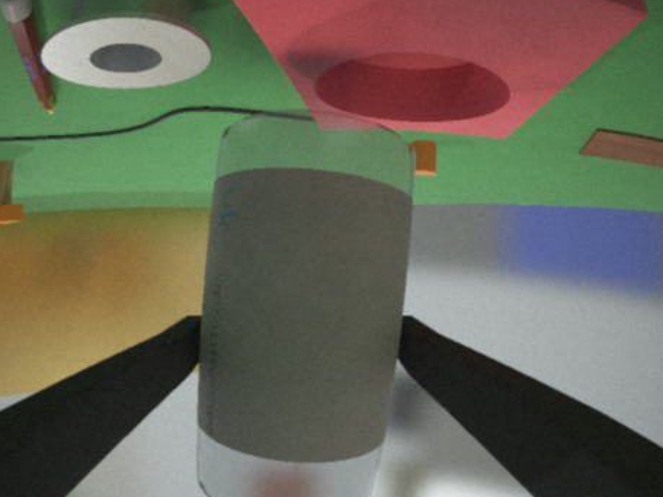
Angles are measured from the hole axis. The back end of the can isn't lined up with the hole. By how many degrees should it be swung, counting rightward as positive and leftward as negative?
+3°

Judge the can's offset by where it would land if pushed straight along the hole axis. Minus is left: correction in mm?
29 mm

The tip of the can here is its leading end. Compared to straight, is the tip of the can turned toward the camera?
No

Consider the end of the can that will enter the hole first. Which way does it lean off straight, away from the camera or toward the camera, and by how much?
Away from the camera, 6°

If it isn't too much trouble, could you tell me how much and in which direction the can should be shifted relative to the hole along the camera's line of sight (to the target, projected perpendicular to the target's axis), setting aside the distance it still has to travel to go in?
8 mm away from the camera

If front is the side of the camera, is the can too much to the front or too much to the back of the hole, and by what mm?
Too much to the front, 8 mm.
